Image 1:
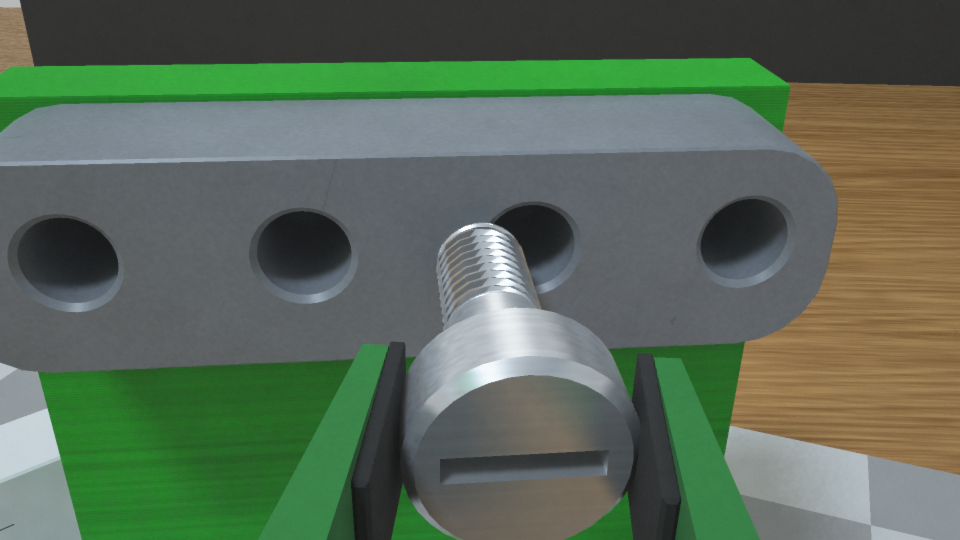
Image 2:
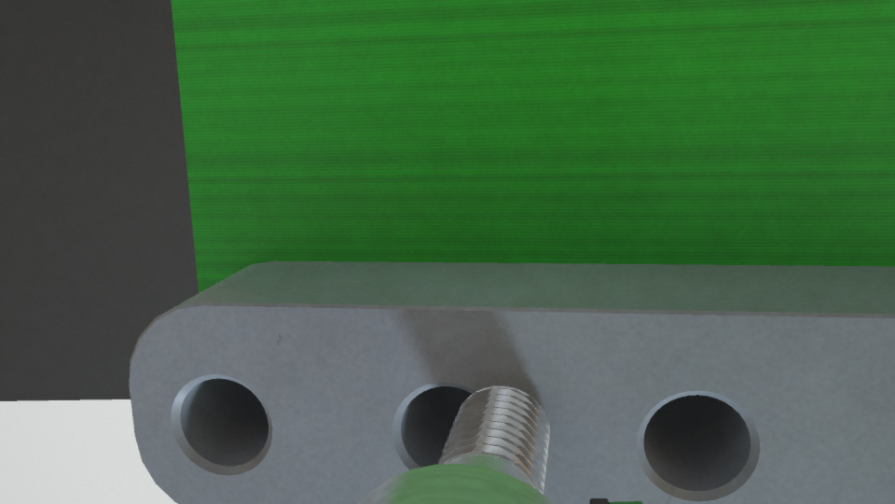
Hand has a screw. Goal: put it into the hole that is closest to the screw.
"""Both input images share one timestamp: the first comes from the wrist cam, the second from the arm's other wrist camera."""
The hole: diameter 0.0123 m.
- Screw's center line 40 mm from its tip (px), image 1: [521, 452]
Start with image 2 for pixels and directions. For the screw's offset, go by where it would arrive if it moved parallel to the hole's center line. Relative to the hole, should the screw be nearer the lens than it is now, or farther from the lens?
Farther
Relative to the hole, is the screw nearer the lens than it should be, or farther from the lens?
Nearer
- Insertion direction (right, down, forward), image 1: [-0.10, -0.46, 0.88]
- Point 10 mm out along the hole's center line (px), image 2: [432, 473]
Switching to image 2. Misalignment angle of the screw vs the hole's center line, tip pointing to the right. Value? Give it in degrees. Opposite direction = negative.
0
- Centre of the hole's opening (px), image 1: [530, 249]
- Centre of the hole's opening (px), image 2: [447, 435]
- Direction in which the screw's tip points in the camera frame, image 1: [-0.10, -0.46, 0.88]
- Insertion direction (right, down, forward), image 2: [0.17, -0.21, 0.96]
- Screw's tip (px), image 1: [479, 260]
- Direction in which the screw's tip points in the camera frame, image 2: [0.17, -0.21, 0.96]
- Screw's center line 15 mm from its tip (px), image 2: [487, 488]
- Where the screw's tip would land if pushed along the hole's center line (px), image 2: [502, 428]
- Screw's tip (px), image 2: [502, 428]
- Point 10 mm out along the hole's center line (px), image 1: [542, 285]
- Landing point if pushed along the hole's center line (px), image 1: [479, 260]
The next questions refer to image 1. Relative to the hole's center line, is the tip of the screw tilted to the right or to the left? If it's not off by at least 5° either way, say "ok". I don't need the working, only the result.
ok
